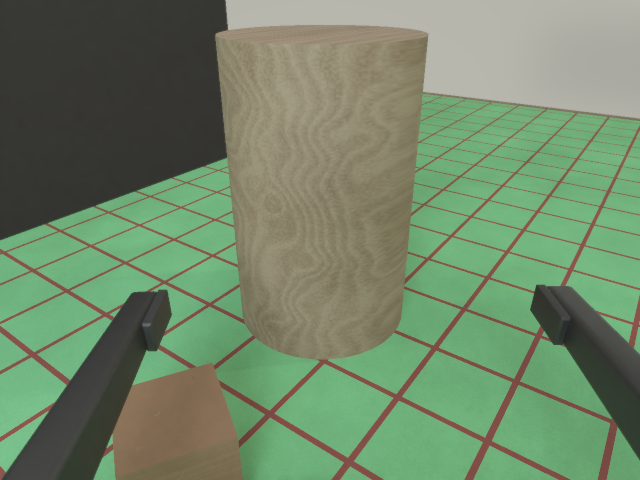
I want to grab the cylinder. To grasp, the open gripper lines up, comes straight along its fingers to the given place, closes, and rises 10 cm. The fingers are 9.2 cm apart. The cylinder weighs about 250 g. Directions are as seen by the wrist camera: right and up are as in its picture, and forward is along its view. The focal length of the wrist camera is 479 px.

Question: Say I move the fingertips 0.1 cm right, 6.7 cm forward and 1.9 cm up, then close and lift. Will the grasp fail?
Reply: No
